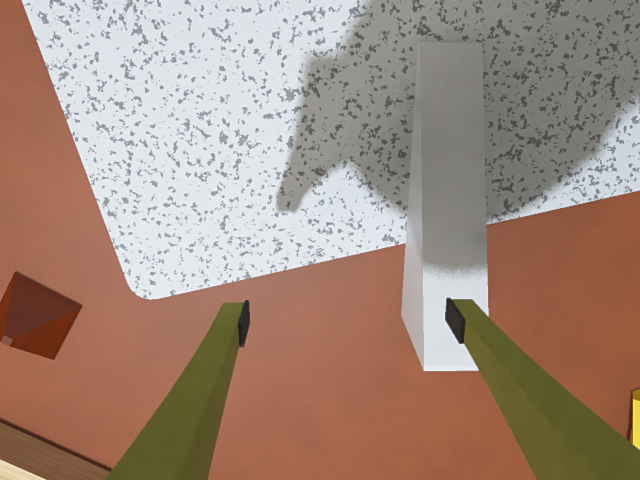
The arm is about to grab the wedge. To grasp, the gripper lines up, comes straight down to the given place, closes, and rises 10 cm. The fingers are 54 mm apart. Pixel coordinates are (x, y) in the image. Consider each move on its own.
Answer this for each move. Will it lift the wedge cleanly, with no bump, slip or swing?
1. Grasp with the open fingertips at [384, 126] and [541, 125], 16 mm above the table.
No
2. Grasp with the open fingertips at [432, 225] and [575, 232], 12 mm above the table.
No
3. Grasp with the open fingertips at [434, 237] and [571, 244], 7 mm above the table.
No
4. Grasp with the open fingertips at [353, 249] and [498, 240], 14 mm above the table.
Yes
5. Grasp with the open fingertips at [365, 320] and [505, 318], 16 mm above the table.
Yes
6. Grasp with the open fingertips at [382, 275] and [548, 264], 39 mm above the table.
No
